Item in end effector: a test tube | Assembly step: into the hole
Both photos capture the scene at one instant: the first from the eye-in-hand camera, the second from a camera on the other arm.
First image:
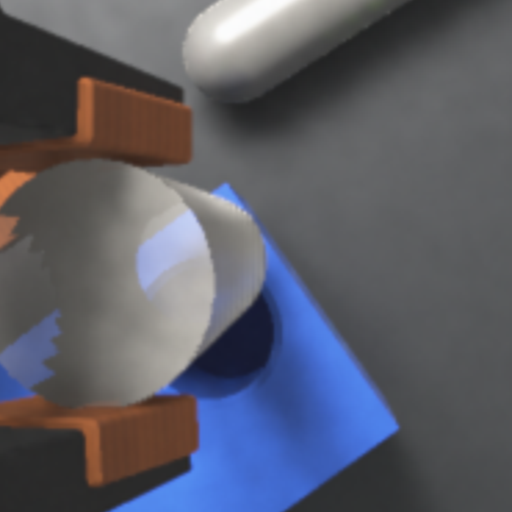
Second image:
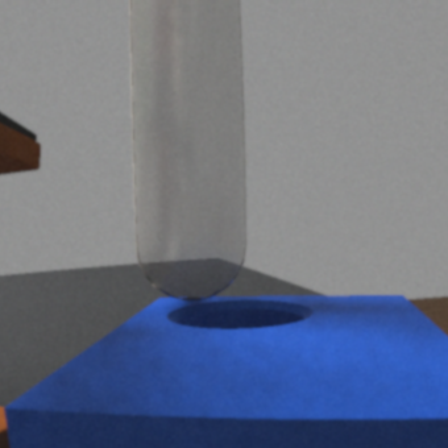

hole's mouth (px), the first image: (207, 333)
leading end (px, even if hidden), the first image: (208, 259)
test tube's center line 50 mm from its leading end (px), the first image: (179, 266)
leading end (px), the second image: (192, 299)
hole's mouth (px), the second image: (239, 312)
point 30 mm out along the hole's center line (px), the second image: (234, 185)
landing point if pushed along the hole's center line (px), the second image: (192, 305)
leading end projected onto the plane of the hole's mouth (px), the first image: (209, 259)

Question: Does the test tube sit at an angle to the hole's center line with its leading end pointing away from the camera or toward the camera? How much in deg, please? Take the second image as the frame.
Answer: away, 1°

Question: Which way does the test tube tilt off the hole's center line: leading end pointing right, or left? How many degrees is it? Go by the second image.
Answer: left, 2°

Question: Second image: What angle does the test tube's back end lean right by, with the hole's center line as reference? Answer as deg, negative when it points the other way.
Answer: +2

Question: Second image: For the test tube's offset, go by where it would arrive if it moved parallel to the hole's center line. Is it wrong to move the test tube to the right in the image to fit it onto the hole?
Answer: No

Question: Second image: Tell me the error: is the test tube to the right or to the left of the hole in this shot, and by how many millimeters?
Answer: To the left, 11.6 millimeters

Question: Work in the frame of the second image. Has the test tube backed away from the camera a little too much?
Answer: Yes

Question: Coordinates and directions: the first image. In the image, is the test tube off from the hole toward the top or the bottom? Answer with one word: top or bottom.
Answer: top

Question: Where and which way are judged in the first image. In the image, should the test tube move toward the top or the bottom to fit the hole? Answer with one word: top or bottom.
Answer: bottom
